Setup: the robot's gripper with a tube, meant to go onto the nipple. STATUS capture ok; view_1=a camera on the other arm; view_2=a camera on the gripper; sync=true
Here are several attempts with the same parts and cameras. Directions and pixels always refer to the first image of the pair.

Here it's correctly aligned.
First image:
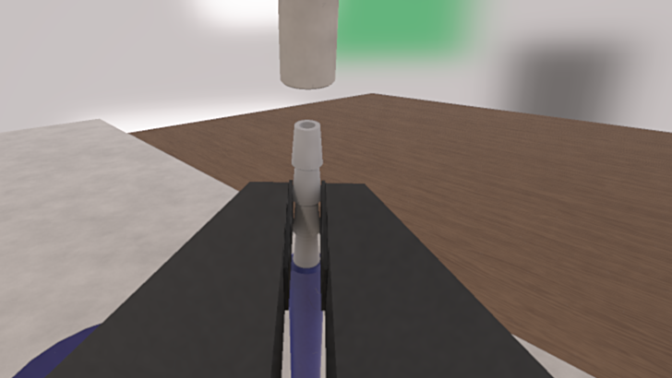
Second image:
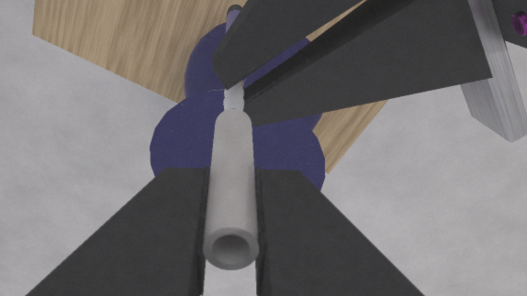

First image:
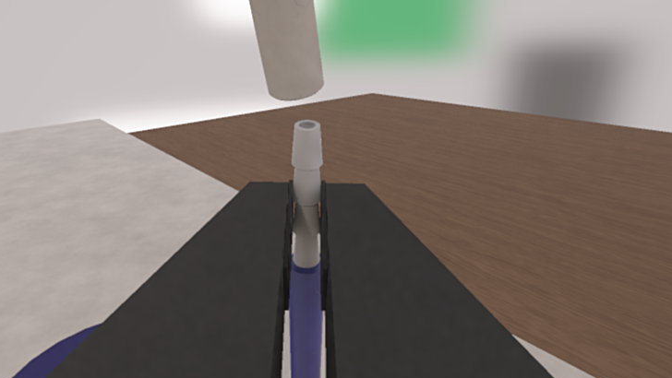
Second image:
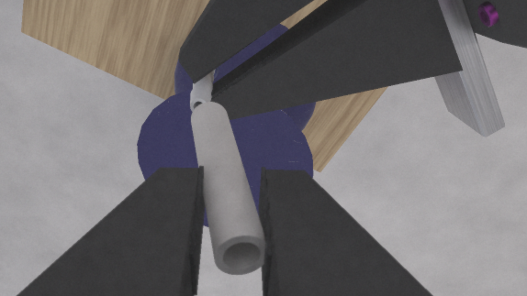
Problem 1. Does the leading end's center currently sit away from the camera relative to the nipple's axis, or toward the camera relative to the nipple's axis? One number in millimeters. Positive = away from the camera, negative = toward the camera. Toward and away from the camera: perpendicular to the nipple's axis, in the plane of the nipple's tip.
-2.2

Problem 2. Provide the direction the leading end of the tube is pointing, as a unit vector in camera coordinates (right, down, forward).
[0.15, 0.73, 0.67]

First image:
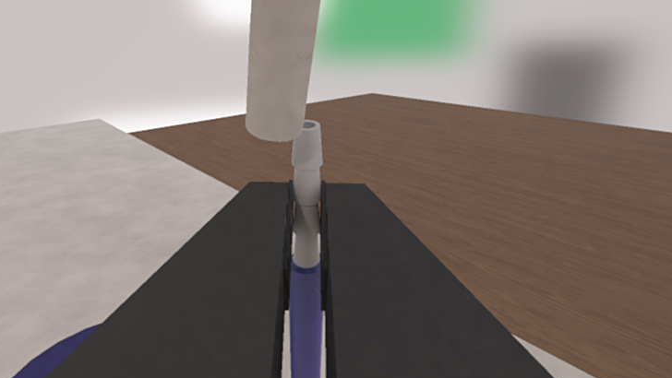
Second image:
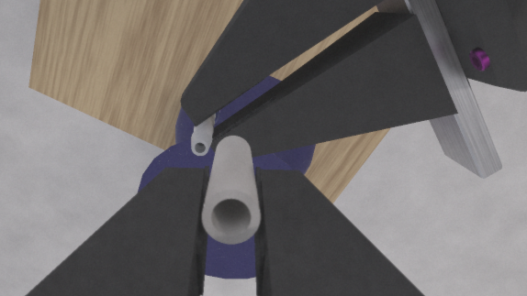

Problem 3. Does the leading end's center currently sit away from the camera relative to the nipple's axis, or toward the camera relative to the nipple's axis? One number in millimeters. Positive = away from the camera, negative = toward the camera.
-6.1

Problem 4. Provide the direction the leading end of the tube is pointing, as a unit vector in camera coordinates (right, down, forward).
[-0.13, 0.73, 0.67]

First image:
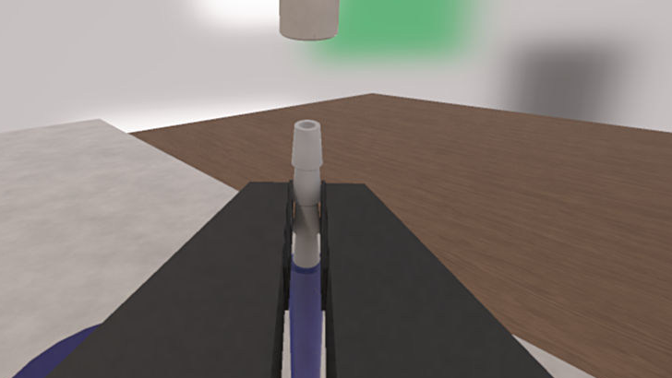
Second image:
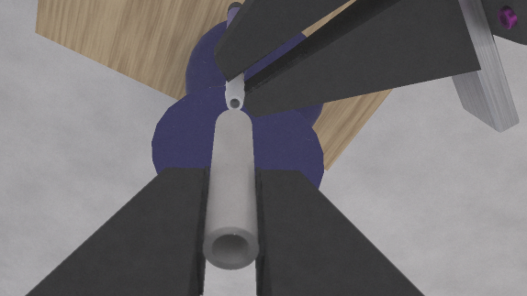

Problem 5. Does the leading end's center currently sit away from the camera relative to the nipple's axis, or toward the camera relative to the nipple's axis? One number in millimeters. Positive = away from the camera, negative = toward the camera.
+0.1

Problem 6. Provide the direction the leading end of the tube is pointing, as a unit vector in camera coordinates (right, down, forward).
[-0.01, 0.80, 0.61]
